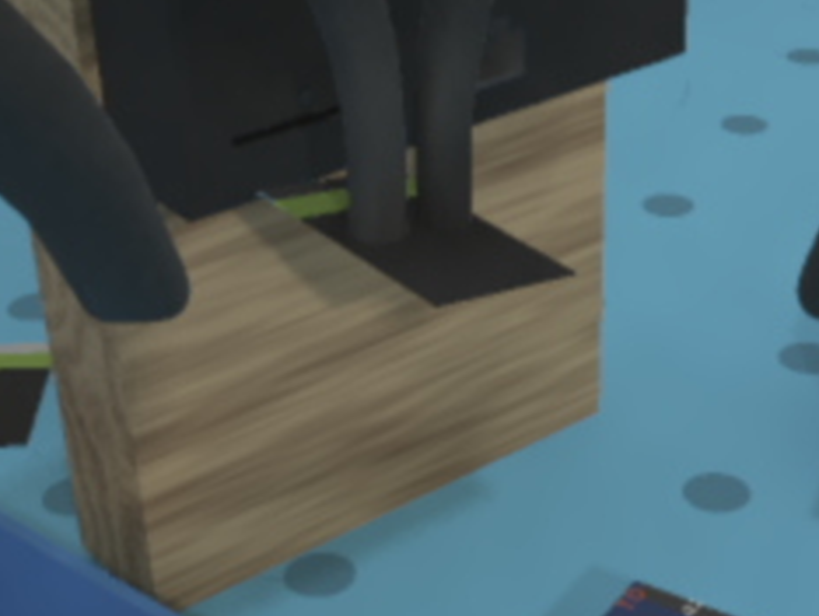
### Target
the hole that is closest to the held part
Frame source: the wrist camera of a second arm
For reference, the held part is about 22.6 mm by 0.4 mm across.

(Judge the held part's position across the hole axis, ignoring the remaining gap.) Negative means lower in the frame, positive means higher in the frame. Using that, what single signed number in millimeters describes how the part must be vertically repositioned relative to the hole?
+6 mm

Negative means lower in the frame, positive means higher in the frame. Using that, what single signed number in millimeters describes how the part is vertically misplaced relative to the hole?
-6 mm

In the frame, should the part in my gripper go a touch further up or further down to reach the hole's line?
up

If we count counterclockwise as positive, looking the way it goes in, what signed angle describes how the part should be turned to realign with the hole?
8°

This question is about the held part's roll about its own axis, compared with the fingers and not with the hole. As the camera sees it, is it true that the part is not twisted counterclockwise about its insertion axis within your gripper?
Yes
